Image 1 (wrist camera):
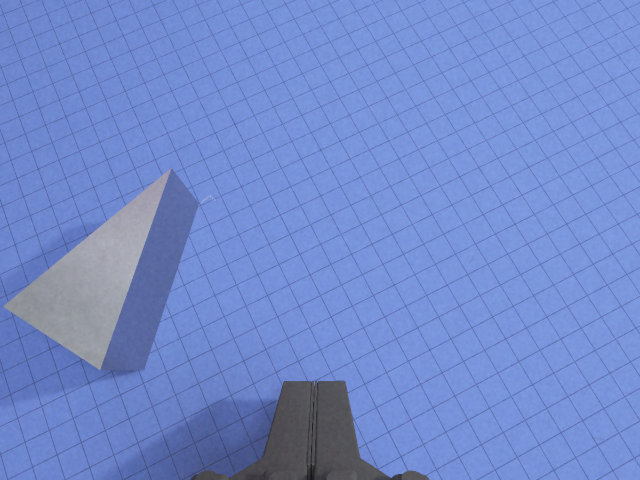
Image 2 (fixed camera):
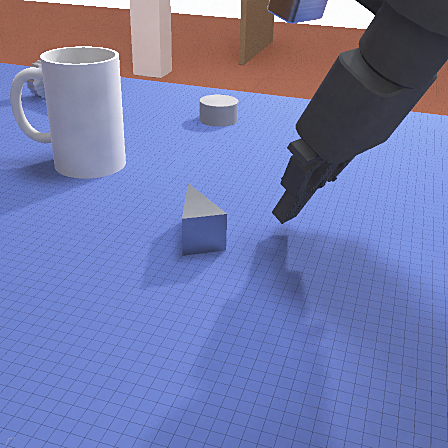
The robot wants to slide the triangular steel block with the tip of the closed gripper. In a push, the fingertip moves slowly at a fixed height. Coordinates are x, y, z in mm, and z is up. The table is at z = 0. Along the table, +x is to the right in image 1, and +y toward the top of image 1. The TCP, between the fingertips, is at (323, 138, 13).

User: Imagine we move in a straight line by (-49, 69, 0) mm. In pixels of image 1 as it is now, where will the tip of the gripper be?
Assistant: (170, 184)

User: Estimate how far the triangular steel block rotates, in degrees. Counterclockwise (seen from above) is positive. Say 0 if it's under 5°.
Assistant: 28

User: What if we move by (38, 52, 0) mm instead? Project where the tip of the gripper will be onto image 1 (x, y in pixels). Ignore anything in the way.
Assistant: (431, 230)
